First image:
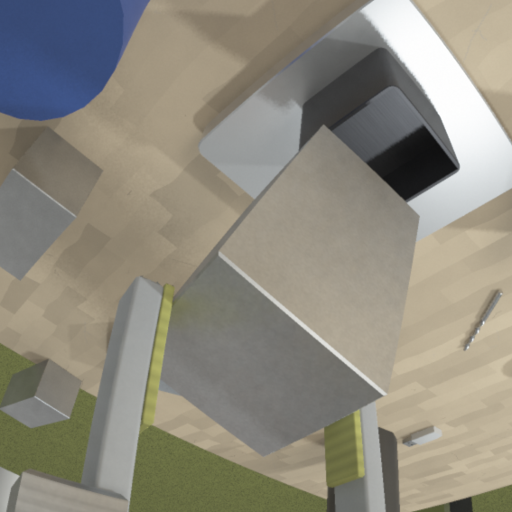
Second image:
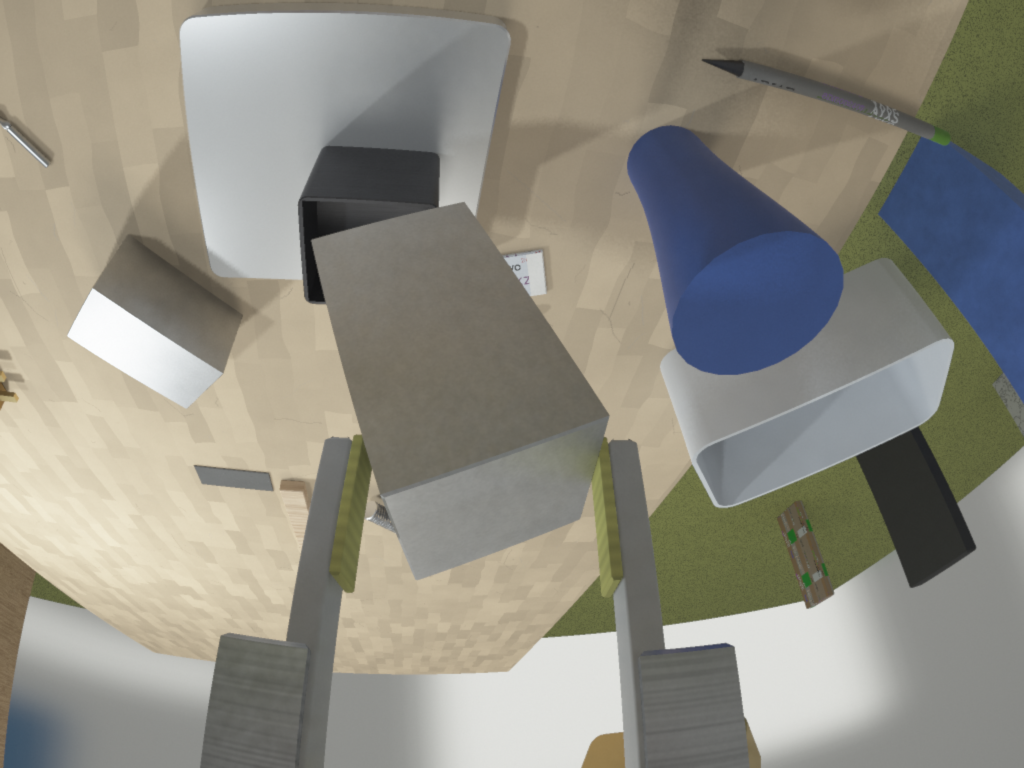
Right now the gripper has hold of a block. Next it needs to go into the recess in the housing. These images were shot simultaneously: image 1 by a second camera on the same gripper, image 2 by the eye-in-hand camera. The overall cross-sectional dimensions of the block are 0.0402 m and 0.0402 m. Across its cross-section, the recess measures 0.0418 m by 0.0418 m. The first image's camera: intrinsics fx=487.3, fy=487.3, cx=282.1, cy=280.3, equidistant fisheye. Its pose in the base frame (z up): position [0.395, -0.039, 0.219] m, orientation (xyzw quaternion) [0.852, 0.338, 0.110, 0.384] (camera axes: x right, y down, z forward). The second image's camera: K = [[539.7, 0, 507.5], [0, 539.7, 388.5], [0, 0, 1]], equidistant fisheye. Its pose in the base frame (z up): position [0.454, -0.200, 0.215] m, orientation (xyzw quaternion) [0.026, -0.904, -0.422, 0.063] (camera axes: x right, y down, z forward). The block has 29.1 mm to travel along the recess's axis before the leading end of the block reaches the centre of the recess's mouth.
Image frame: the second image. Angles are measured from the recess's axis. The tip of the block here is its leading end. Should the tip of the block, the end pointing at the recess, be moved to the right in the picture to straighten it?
Yes
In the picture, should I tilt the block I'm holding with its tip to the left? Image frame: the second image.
No
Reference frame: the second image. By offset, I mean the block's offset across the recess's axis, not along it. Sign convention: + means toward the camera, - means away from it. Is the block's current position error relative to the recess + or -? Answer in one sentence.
The error is +.
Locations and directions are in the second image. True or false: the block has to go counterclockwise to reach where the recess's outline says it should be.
False.
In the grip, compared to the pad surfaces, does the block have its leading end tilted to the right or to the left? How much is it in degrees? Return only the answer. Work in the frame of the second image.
Left, 23 deg
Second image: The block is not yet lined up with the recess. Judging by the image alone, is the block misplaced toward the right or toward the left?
Toward the right
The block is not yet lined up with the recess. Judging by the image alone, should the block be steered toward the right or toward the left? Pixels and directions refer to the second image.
Toward the left
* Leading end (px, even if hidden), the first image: (330, 210)
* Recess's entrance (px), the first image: (381, 160)
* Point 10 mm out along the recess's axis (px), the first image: (383, 175)
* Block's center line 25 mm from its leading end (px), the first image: (309, 249)
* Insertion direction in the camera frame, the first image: [0.07, -0.73, 0.68]
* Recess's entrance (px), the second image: (366, 257)
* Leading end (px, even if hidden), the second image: (397, 279)
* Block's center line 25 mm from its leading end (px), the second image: (423, 338)
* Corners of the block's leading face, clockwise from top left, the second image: (313, 240), (462, 202), (467, 312), (343, 348)
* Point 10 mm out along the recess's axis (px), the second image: (362, 275)
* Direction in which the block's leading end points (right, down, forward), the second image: [-0.39, -0.72, 0.58]
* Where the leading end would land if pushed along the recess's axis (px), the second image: (403, 222)
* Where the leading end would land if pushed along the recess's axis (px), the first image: (330, 160)
